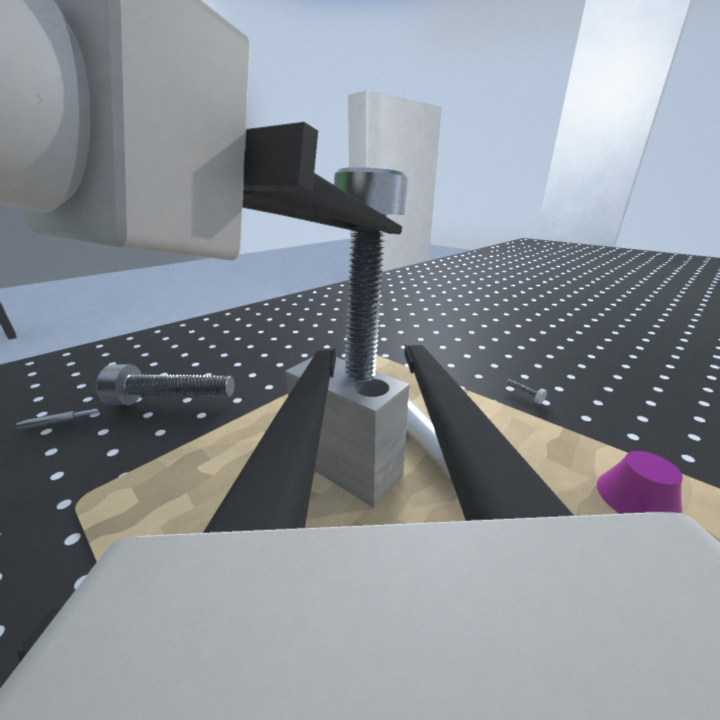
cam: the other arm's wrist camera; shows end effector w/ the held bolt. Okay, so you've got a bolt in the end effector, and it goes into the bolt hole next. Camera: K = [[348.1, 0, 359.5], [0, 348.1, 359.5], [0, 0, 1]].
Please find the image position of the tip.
(359, 376)

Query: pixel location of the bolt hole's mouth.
(372, 387)

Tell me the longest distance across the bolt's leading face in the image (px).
28 px

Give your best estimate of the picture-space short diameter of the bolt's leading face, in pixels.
12 px

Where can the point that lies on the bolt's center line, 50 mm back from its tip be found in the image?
(364, 298)

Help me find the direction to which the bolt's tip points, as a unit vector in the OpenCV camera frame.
[-0.05, 0.92, 0.39]

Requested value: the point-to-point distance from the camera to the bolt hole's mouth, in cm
21.3 cm

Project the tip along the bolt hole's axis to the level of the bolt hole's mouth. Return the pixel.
(359, 377)

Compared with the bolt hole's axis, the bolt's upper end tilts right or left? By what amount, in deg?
Right, 3°

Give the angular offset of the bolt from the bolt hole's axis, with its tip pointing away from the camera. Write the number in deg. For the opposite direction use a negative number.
-4

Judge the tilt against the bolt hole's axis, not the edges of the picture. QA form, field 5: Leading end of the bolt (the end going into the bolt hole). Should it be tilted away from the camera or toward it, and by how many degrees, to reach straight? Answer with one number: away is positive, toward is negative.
4°

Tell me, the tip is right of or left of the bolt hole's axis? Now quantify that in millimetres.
Left, 7.9 mm

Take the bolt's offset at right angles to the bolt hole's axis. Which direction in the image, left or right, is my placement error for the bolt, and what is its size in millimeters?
Left, 7.9 mm

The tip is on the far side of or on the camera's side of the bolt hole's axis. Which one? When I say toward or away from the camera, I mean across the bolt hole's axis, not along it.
Far side

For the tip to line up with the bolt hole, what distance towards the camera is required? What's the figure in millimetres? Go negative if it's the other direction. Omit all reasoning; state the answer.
11.9
